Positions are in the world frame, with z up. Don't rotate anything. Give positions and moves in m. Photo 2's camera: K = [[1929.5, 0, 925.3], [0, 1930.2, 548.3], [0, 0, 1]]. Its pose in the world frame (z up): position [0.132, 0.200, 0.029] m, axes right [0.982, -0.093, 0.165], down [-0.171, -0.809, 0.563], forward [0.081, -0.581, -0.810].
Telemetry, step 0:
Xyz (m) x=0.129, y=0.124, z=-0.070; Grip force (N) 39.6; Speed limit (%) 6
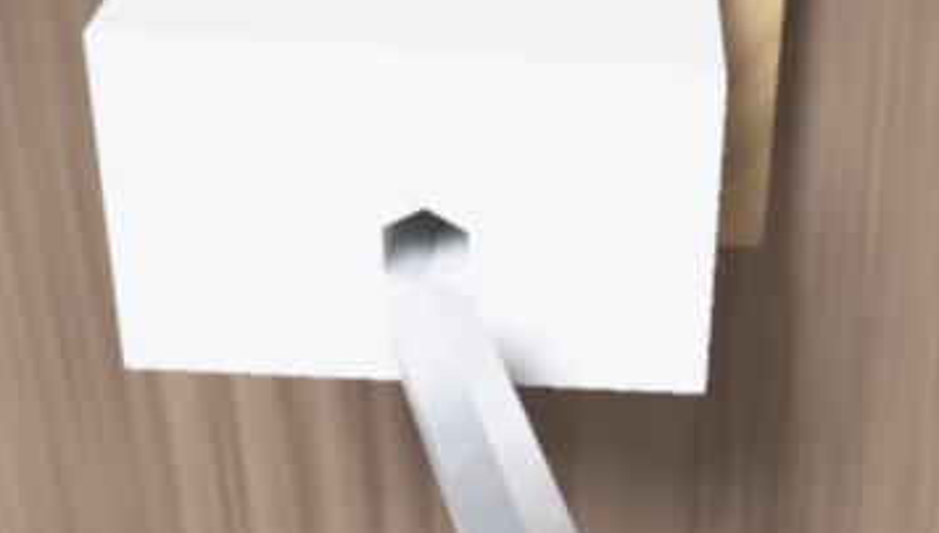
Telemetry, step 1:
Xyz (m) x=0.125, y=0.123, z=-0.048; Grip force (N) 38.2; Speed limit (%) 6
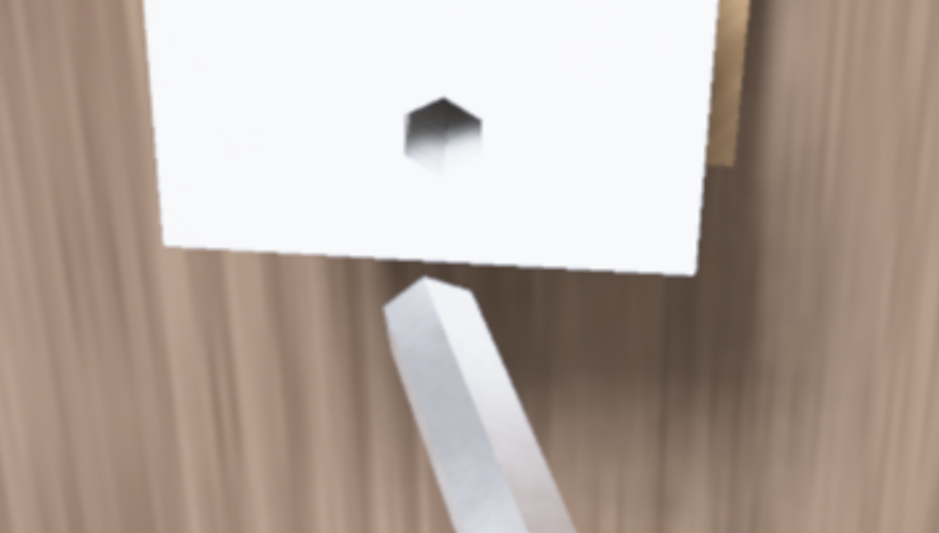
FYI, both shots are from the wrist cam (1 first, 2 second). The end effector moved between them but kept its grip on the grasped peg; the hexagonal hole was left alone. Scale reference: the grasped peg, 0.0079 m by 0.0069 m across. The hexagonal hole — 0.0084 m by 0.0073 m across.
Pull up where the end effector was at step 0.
x=0.129, y=0.124, z=-0.070
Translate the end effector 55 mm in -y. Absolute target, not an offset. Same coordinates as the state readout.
x=0.125, y=0.068, z=-0.048
